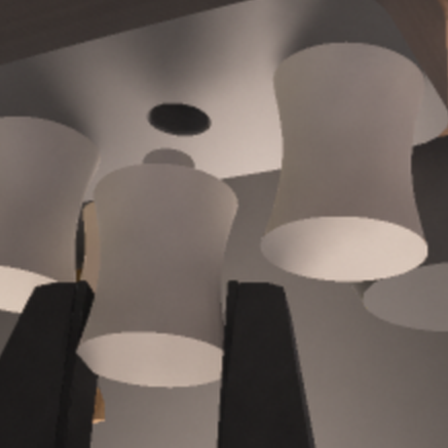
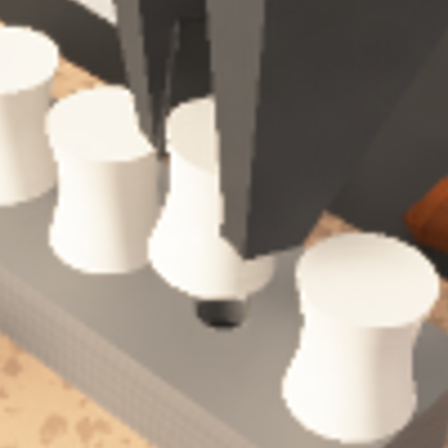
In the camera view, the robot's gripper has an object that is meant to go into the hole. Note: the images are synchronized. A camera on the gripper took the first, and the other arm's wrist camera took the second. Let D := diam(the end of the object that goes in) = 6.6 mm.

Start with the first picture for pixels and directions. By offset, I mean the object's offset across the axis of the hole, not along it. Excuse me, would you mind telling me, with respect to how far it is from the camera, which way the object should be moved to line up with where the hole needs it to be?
Nearer the camera
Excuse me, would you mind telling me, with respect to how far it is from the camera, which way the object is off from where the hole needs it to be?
Too far from the camera
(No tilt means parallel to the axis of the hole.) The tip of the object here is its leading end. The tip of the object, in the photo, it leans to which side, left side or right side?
left
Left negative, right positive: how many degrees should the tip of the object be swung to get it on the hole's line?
2°
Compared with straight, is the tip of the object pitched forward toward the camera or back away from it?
The tip is pitched back away from the camera.
